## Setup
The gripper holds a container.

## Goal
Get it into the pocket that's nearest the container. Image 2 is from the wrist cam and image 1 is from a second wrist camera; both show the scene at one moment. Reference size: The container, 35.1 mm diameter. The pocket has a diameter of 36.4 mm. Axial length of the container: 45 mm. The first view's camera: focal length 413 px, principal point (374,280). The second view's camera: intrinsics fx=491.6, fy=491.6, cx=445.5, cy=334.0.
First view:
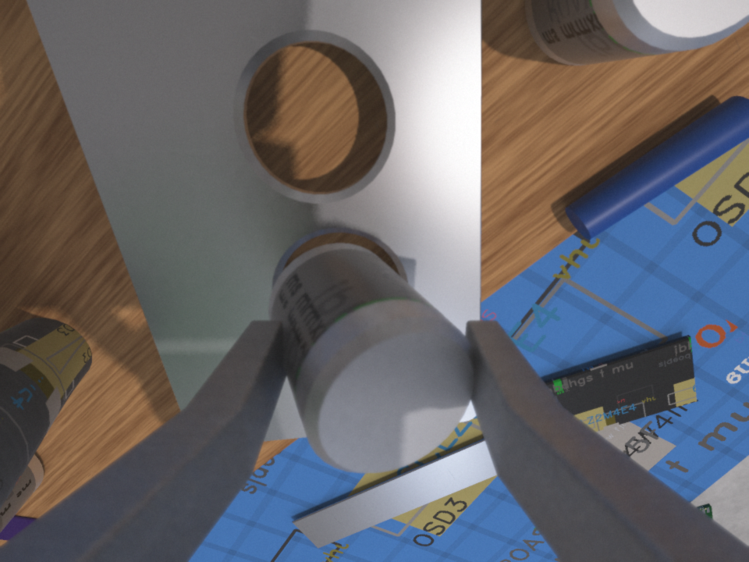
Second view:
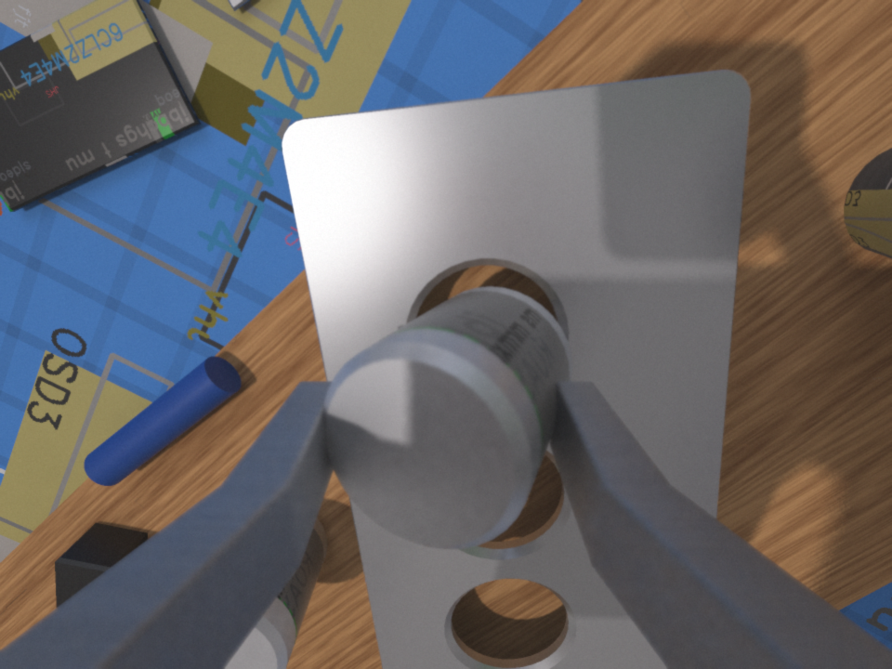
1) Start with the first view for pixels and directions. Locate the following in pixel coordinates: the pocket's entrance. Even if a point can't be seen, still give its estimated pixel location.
(340,293)
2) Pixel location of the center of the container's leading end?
(332,301)
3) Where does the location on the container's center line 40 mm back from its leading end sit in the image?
(391,391)
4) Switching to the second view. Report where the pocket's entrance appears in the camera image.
(486,339)
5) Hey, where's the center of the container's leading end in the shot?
(495,359)
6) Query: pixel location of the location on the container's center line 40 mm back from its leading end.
(425,442)
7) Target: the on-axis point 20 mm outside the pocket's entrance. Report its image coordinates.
(491,370)
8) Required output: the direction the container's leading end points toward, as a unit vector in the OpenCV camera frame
[0.37, -0.28, 0.89]
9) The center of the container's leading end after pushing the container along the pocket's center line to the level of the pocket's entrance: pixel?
(493,346)
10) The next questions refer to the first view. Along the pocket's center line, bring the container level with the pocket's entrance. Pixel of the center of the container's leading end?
(334,287)
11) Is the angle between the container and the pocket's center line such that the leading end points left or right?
Left
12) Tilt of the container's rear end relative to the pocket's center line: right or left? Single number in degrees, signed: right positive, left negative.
20
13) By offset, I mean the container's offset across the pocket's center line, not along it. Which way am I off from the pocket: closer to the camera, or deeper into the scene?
Closer to the camera.
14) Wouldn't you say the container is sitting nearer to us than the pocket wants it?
Yes
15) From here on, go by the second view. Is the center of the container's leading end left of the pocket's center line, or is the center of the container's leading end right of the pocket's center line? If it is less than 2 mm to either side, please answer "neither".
neither
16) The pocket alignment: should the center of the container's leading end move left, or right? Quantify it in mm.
Left, 1.4 mm
